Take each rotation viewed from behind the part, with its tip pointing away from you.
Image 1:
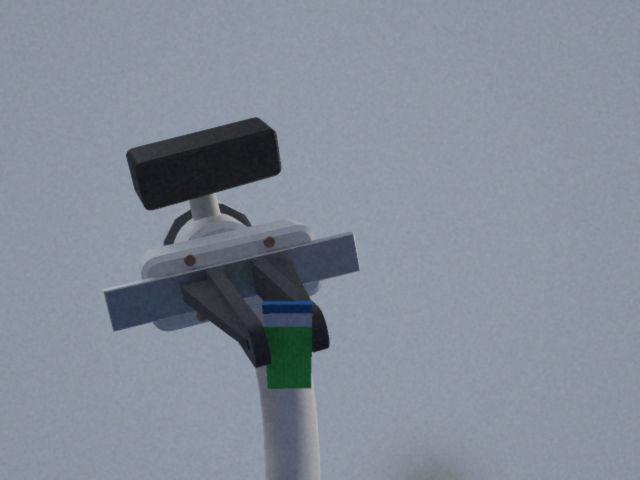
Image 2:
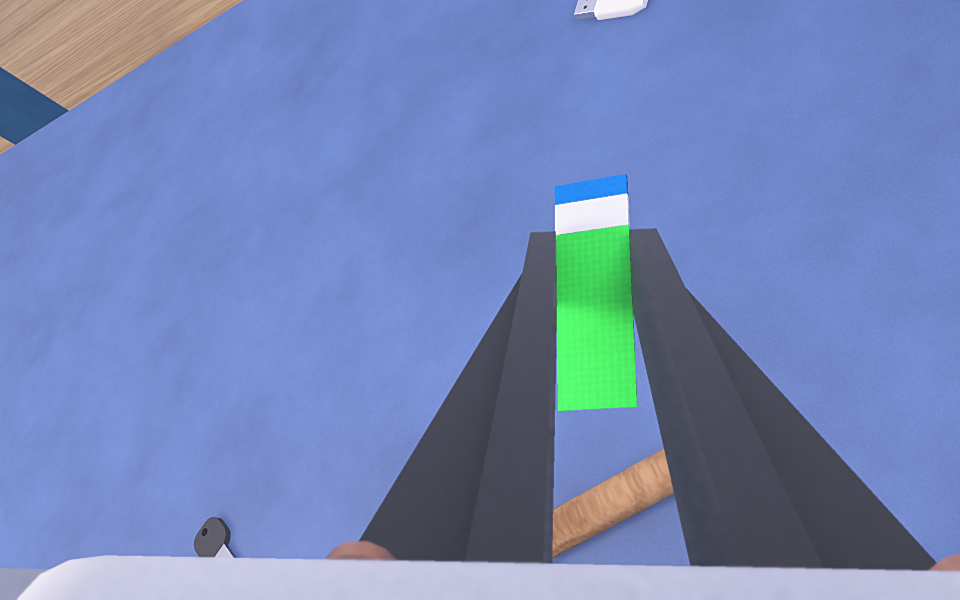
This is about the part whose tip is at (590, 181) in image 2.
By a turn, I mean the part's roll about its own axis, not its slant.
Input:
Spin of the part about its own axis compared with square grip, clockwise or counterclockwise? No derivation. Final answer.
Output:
Counterclockwise

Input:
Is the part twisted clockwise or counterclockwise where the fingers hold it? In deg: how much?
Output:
17° counterclockwise
